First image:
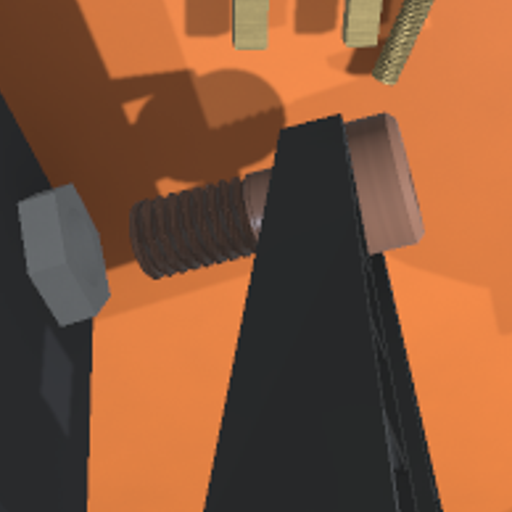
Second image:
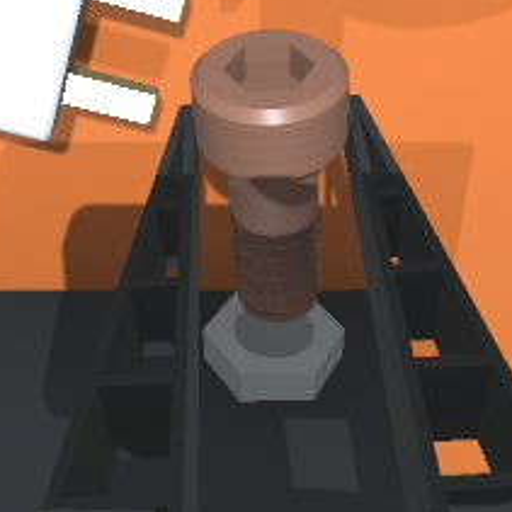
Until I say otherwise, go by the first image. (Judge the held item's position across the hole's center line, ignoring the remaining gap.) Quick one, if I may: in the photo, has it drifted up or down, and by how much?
Down, 2 mm

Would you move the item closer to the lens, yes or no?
No

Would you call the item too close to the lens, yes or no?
Yes

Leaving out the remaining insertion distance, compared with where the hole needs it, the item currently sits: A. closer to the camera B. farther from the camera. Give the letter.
A

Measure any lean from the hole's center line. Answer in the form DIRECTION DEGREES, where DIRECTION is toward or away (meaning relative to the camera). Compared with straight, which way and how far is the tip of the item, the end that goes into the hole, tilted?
away 10.5

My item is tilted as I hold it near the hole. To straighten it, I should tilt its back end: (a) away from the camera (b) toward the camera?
a

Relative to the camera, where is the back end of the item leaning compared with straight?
Toward the camera

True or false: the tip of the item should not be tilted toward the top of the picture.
True
